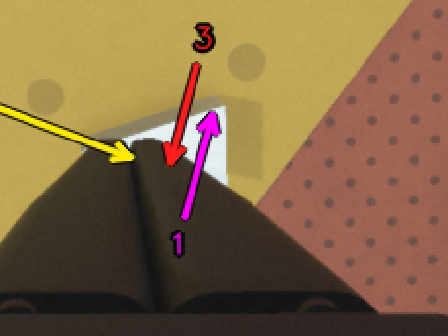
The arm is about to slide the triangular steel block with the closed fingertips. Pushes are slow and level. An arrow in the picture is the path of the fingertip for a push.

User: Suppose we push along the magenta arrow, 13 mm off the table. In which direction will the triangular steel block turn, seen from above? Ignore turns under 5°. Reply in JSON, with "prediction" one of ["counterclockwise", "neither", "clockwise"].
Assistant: {"prediction": "counterclockwise"}
